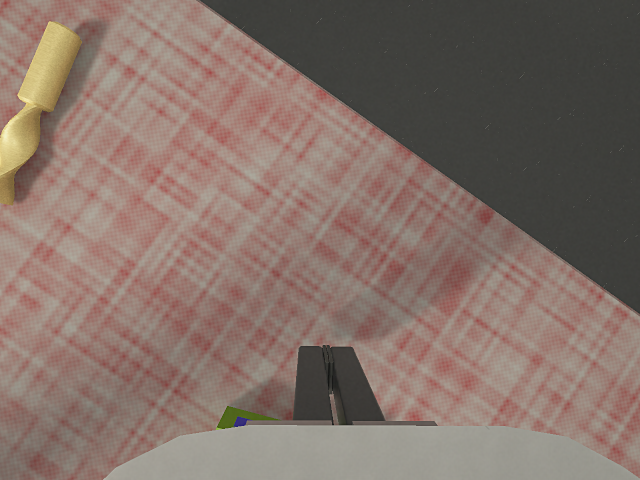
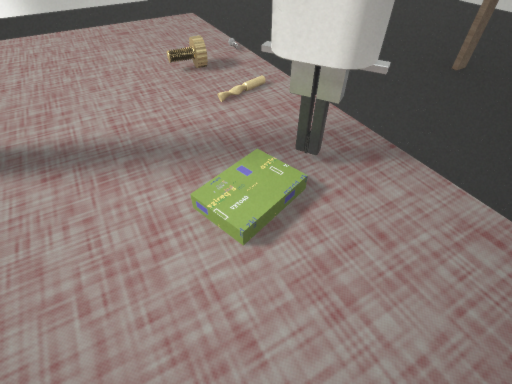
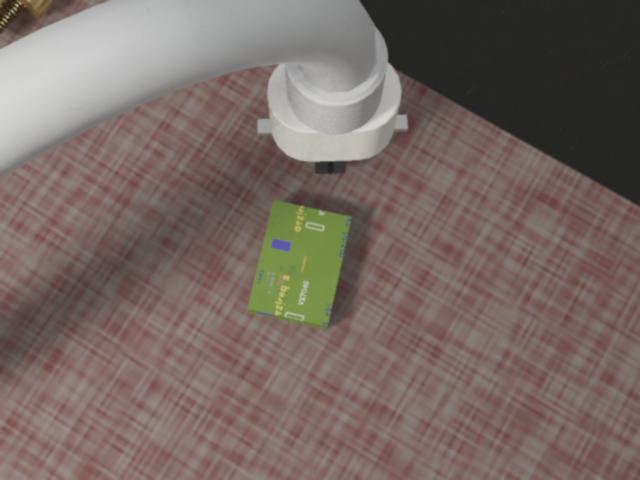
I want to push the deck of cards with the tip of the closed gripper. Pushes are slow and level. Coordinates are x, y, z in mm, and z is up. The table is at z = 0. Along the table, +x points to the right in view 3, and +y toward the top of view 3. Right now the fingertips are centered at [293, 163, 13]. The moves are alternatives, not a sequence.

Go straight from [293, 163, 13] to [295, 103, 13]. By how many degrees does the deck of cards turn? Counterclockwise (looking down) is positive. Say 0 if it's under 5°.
-12

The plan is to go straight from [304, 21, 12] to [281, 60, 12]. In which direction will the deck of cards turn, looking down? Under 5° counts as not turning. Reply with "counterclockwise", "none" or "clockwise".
clockwise

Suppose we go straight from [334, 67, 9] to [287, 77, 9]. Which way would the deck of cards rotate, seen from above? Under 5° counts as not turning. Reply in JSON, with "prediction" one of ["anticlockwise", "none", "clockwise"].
{"prediction": "none"}

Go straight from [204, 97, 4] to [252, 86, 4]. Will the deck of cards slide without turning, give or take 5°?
Yes

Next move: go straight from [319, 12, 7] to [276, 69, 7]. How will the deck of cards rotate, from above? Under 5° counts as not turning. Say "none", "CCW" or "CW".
CW

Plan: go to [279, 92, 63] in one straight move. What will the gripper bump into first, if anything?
Nothing
